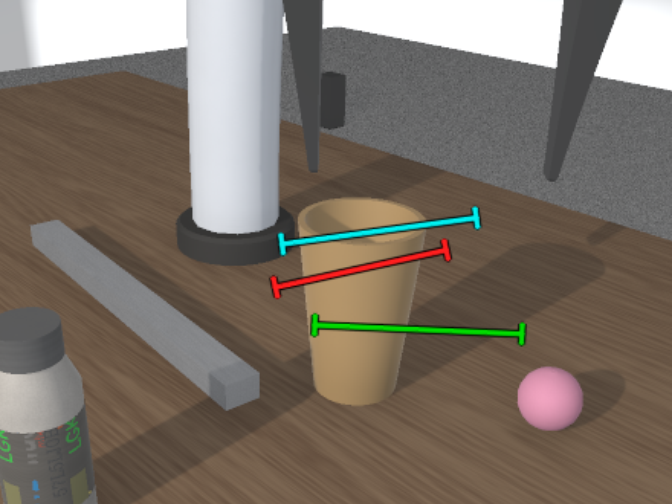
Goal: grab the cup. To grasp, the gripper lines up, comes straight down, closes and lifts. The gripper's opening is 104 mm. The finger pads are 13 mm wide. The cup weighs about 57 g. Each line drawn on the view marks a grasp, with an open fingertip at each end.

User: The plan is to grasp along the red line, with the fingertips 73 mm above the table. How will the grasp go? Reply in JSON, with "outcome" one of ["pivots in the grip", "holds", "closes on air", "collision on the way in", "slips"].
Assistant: {"outcome": "holds"}
